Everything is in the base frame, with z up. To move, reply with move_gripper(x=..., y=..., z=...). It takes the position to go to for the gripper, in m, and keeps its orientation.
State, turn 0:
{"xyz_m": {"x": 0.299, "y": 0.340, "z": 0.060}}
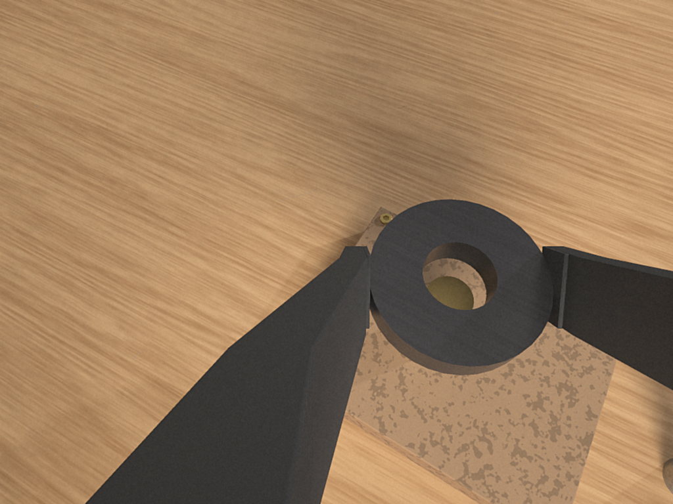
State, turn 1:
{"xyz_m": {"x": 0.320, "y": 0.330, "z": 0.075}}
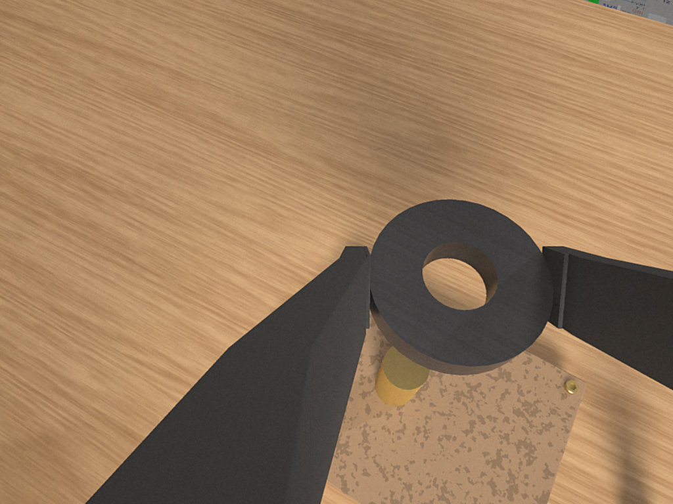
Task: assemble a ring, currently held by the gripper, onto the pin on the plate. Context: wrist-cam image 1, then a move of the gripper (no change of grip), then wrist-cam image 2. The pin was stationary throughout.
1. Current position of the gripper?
{"x": 0.320, "y": 0.330, "z": 0.075}
